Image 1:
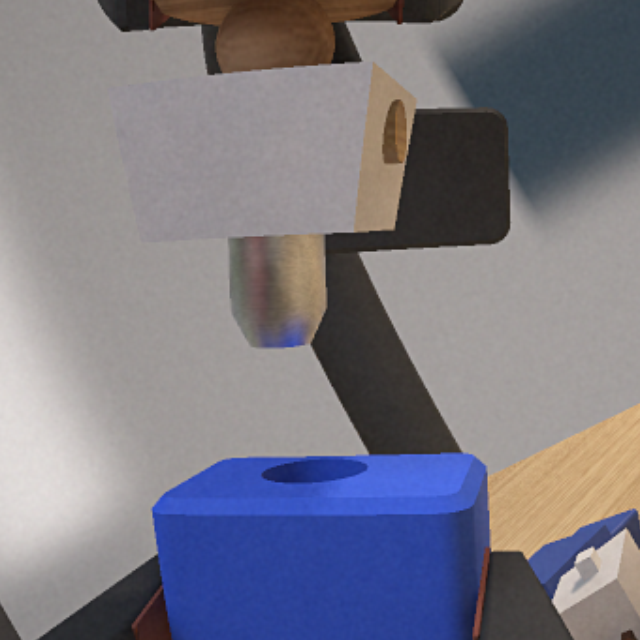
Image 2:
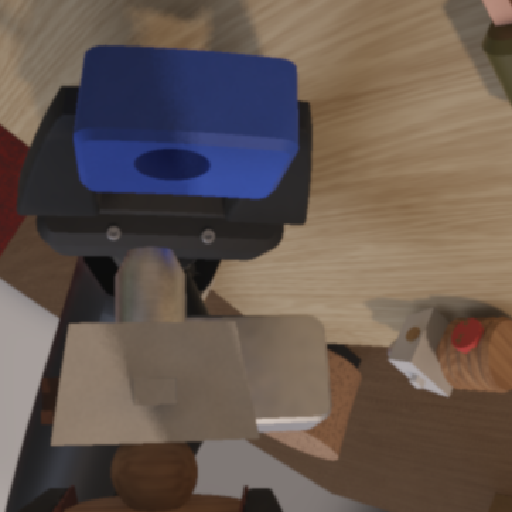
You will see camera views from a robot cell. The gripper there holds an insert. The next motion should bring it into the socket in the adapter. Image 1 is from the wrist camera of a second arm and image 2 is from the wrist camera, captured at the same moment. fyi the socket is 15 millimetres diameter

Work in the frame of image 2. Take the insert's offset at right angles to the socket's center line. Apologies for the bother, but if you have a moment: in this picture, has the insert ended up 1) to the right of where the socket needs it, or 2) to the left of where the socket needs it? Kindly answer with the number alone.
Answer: 2
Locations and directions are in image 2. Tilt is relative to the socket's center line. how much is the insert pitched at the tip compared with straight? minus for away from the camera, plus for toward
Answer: +4°
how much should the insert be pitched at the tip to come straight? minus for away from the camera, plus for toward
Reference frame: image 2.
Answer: -4°
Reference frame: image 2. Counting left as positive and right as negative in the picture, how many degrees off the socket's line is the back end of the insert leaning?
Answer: -2°
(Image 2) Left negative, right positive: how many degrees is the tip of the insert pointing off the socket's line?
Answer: -2°
